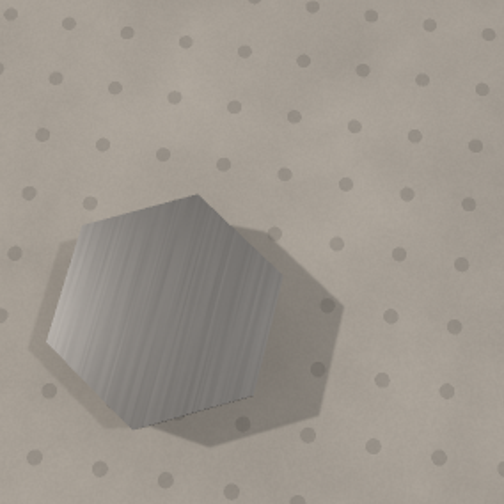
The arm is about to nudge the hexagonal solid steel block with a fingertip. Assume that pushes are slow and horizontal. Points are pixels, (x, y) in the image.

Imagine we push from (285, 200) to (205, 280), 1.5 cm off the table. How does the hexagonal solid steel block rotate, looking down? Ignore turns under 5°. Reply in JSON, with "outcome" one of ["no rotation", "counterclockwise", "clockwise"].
{"outcome": "no rotation"}
